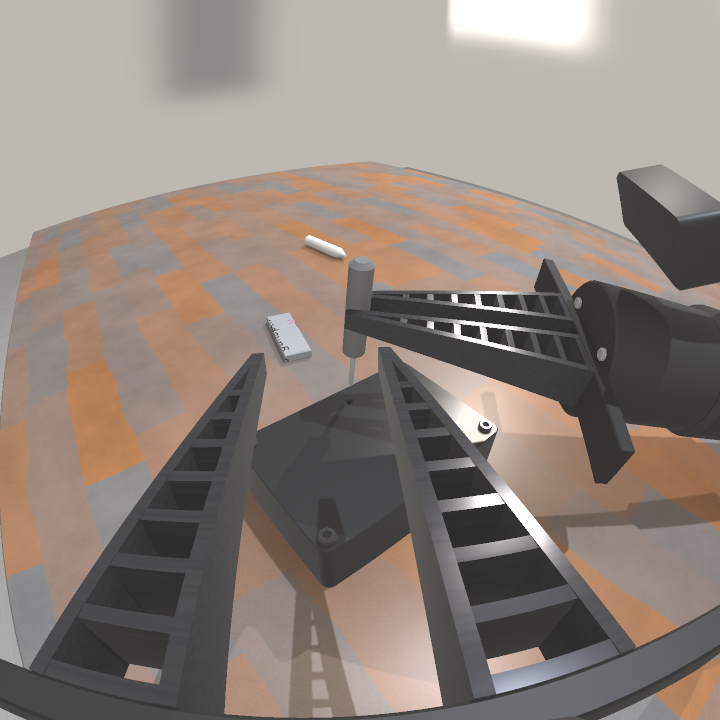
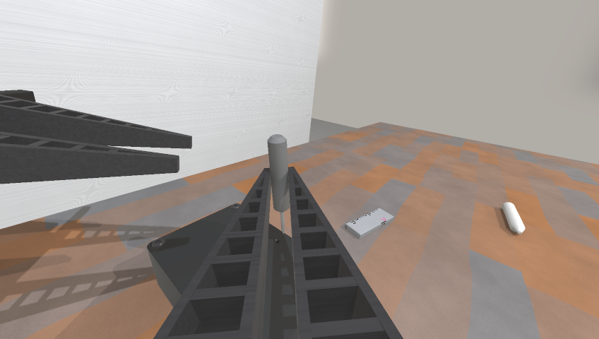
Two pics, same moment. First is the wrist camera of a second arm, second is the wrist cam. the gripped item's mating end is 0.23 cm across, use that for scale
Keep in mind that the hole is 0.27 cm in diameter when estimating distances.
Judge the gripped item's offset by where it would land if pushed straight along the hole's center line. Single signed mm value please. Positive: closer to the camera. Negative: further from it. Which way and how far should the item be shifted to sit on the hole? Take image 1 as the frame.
3.4
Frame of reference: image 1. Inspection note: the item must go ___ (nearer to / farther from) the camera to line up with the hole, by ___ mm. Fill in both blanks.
Nearer to, 3.4 mm
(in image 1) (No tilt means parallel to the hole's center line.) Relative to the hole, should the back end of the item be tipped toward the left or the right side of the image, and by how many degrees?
Toward the left side, 3 degrees
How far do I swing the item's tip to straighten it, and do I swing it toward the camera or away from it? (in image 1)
6°, toward the camera
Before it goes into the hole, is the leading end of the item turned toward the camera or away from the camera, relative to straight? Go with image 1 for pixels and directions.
away
